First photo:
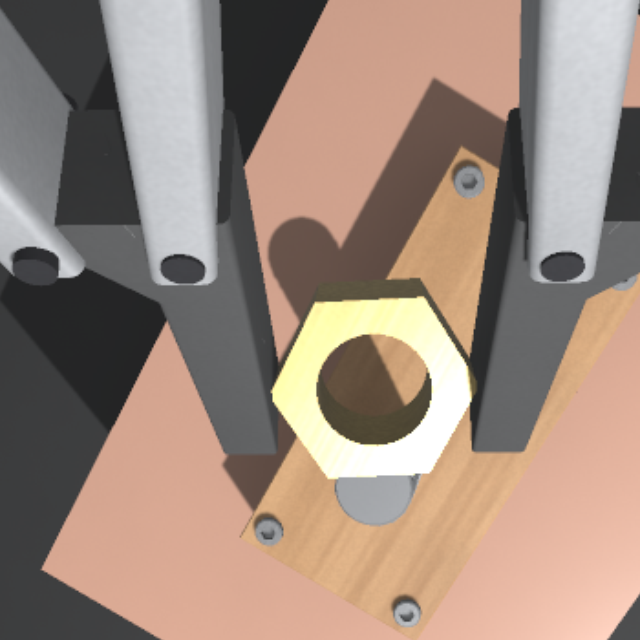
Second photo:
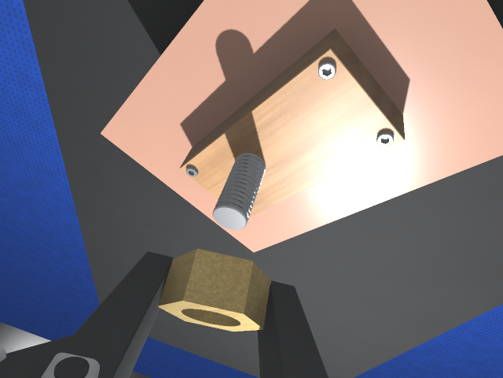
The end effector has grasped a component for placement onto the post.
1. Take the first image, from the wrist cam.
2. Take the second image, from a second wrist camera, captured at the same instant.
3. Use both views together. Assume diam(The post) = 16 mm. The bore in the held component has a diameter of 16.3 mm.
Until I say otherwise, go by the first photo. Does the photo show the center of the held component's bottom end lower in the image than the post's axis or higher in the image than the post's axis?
higher
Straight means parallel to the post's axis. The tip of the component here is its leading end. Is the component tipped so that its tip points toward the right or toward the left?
Its tip points toward the left.
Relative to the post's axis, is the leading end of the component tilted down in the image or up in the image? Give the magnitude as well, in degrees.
up, 9.8 degrees
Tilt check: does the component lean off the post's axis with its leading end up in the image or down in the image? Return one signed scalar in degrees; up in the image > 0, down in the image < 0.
+9.8
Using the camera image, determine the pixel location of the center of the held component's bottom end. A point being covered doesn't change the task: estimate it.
(374, 364)
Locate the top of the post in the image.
(373, 488)
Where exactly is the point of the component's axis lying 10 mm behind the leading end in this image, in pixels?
(374, 383)
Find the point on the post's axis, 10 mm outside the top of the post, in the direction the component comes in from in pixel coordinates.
(366, 499)
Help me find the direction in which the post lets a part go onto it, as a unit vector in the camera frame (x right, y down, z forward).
[0.11, -0.25, 0.96]
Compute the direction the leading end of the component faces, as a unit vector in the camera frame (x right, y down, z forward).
[-0.01, -0.42, 0.91]
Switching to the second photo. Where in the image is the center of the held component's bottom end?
(222, 269)
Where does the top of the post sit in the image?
(229, 219)
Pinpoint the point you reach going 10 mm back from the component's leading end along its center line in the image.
(214, 304)
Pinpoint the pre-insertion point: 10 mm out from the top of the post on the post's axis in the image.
(222, 237)
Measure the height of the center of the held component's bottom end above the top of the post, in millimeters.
38.5 mm
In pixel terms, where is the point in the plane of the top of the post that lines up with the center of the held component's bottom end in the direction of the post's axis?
(254, 179)
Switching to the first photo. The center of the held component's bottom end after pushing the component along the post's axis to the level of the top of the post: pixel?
(398, 343)
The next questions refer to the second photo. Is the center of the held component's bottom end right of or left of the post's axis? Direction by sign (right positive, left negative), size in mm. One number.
+3.9
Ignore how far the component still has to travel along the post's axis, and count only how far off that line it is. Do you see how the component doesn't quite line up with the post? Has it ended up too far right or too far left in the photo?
It's ended up too far right.
